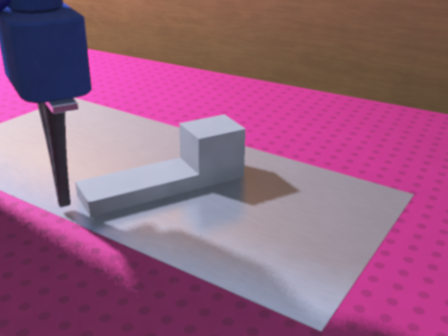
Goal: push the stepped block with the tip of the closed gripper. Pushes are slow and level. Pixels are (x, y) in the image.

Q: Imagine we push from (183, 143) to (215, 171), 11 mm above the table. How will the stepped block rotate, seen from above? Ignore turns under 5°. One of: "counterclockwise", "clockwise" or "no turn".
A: clockwise
